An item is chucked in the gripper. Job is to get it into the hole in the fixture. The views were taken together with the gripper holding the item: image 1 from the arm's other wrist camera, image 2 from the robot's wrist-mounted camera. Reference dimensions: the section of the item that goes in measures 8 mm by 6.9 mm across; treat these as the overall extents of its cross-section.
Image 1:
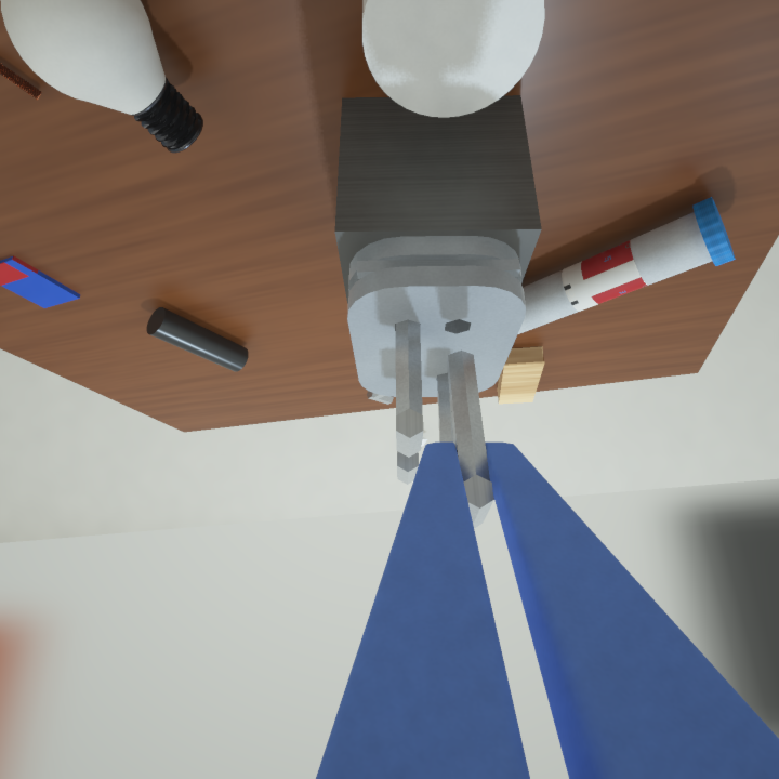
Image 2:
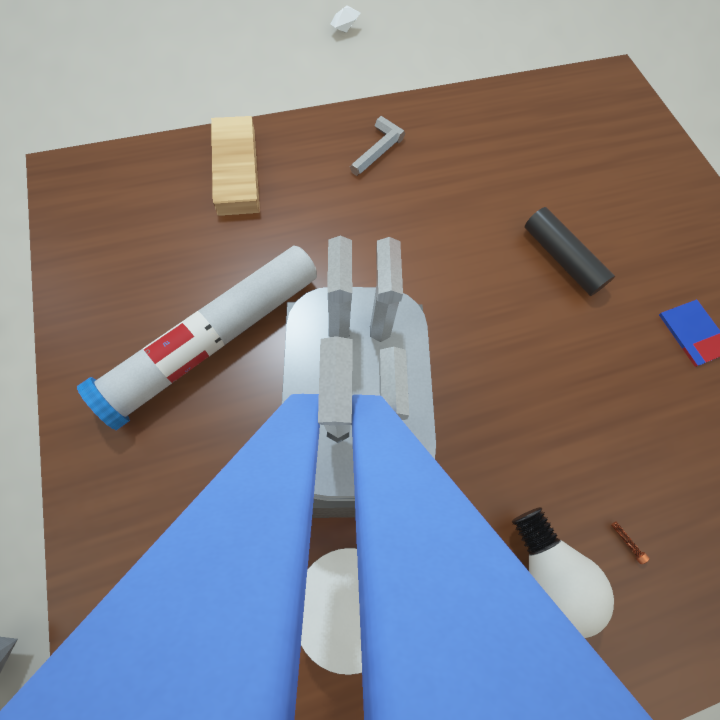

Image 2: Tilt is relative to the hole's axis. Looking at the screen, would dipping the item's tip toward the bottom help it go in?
Yes

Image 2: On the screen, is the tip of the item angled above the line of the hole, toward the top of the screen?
Yes

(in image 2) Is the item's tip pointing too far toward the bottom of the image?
No

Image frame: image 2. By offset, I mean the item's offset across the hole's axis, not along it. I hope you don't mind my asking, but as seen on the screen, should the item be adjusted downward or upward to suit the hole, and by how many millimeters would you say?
Upward, 0.7 mm
